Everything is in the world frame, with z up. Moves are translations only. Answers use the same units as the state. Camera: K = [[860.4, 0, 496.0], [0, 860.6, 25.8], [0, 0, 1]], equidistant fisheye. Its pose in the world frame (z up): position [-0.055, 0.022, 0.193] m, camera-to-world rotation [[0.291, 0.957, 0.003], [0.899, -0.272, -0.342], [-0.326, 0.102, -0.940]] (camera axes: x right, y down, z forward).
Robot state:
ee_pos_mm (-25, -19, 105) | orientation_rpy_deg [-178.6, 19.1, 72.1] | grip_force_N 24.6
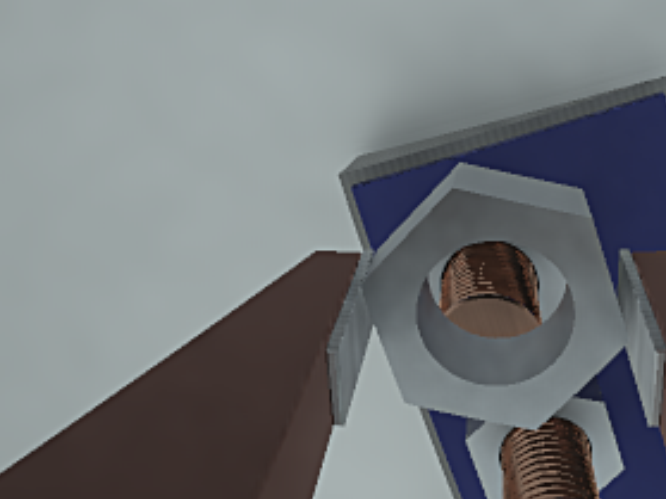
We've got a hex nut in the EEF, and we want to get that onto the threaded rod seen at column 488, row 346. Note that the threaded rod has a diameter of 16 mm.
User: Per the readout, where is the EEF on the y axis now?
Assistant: -19 mm

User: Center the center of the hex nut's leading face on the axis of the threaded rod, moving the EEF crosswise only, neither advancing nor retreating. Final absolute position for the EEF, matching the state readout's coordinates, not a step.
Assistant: (-12, -24, 107)

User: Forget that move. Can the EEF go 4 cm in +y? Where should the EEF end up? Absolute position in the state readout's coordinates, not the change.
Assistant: (-25, 21, 105)
